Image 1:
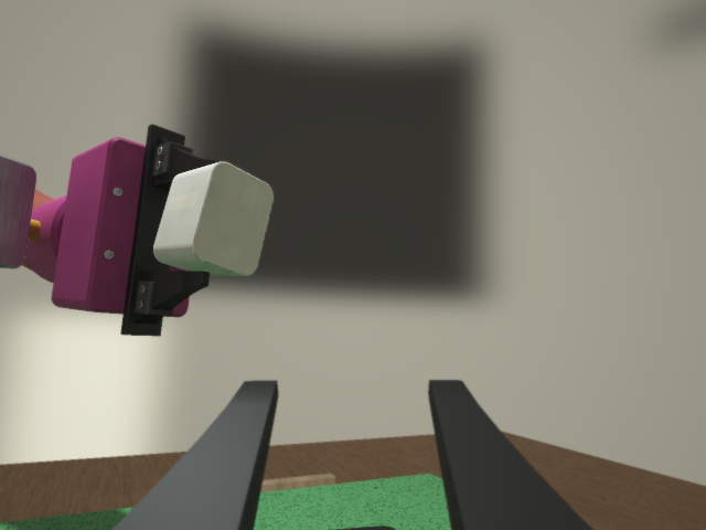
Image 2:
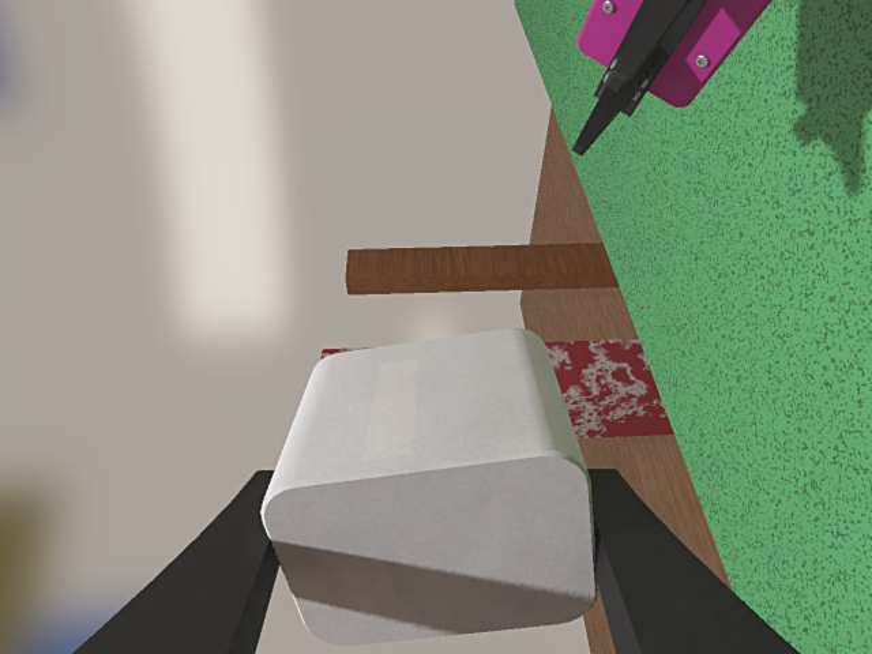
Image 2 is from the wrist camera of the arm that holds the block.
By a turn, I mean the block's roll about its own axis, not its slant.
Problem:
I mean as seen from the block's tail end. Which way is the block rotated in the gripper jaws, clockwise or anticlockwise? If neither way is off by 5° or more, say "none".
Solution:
Anticlockwise

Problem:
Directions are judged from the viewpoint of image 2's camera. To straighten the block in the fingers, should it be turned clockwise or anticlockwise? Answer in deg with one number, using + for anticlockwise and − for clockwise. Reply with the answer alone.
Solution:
-9
